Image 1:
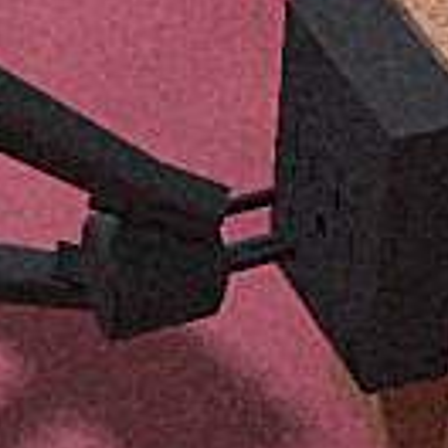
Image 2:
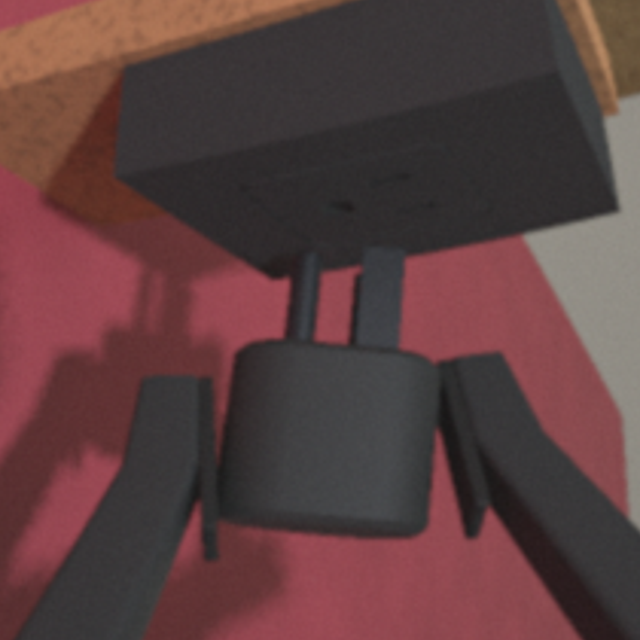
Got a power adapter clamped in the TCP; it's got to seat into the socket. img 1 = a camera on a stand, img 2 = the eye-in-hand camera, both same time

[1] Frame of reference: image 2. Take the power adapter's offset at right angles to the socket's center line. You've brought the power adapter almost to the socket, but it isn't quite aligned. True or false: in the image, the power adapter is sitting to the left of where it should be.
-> True

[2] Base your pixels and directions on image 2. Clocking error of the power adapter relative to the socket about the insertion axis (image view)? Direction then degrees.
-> CW 29 deg

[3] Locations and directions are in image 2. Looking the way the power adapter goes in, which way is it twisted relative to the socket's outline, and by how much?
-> Clockwise, 29°

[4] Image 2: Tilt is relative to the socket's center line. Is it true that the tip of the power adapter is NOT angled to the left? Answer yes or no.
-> yes

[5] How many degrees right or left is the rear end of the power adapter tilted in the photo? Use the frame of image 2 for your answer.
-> 6° left.

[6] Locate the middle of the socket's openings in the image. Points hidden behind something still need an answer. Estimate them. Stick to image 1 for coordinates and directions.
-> x=322, y=204

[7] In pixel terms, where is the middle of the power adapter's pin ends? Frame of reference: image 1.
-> x=283, y=230

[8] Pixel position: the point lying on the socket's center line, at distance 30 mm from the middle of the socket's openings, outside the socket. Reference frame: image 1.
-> x=191, y=234

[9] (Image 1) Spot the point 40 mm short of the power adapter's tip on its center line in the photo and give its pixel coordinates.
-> x=105, y=278

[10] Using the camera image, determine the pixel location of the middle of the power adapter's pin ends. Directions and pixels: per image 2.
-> x=346, y=258

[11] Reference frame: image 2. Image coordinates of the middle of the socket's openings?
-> x=371, y=201

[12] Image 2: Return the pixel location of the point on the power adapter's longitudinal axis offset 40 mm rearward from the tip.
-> x=318, y=515

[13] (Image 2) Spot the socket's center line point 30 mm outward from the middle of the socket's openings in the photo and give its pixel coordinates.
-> x=377, y=388

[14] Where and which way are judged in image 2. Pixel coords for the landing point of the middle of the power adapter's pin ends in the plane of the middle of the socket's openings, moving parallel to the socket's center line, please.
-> x=344, y=207

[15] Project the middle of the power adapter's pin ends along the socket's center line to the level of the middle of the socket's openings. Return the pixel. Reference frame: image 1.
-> x=321, y=222

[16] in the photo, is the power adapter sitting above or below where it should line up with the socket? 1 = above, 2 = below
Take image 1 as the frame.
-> 2

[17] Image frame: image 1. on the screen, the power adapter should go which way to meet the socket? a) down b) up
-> b
